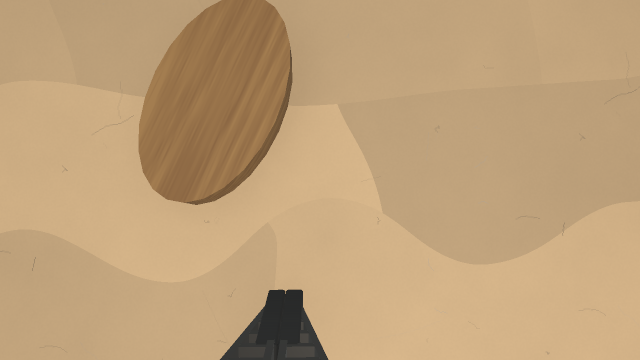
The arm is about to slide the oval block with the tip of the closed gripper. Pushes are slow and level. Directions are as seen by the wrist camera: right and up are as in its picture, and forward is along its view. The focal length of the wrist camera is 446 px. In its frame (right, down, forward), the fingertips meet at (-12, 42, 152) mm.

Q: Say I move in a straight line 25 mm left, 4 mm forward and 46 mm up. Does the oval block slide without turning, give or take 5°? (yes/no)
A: no
